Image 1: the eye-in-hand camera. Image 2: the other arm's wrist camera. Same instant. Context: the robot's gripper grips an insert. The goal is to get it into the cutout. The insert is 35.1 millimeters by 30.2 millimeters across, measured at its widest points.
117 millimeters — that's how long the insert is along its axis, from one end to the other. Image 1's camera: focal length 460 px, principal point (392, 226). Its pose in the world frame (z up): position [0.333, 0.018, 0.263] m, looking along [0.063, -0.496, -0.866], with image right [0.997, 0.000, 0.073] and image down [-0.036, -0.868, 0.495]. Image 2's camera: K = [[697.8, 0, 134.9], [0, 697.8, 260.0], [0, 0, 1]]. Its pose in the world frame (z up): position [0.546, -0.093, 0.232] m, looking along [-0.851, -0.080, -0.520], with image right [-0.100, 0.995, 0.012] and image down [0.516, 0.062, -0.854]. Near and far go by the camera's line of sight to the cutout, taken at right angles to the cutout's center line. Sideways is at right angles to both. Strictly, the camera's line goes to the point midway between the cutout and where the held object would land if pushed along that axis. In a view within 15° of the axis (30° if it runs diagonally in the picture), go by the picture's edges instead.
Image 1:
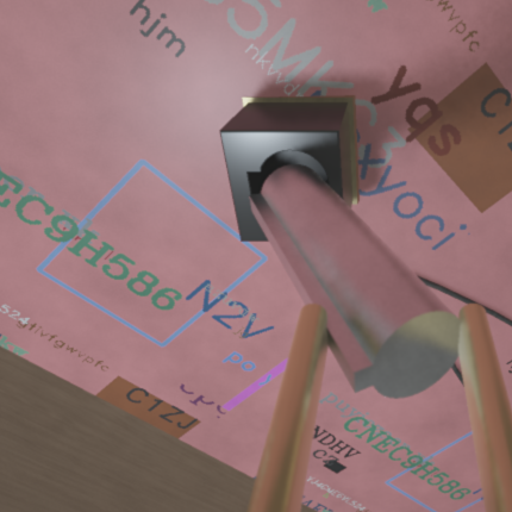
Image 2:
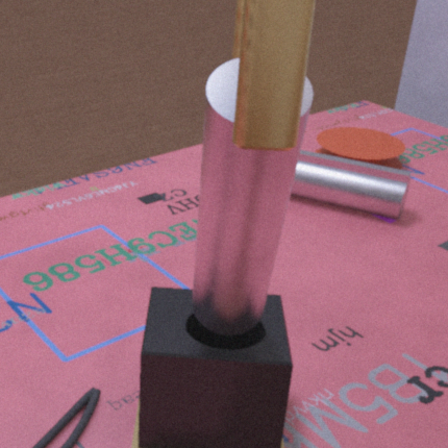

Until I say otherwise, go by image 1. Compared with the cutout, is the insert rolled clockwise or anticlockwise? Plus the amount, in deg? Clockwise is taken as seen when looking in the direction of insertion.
0°
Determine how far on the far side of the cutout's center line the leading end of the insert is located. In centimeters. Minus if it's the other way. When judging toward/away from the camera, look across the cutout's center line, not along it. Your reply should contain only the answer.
-0.1
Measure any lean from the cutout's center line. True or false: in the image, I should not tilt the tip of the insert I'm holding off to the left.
True
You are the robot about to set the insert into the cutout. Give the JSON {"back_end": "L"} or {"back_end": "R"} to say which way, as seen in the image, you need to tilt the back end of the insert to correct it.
{"back_end": "L"}
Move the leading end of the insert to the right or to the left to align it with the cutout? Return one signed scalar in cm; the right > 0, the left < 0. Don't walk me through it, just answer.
-0.2
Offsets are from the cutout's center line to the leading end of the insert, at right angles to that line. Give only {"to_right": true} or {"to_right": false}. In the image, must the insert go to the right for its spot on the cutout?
{"to_right": false}
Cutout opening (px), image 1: (293, 183)
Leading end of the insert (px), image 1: (293, 194)
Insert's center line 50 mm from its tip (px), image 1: (331, 243)
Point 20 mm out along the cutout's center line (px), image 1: (285, 201)
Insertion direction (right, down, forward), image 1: [0.00, -0.50, 0.87]
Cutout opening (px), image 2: (225, 326)
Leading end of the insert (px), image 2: (227, 303)
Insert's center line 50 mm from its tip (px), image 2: (238, 232)
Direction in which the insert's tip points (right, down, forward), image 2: [0.03, 0.57, 0.82]
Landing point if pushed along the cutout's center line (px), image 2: (225, 329)
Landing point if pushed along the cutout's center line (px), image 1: (297, 183)
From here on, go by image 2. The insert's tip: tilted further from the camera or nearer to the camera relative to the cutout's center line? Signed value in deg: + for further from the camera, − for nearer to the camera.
28
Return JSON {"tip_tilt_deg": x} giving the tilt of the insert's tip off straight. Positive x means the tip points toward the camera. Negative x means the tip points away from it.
{"tip_tilt_deg": -28}
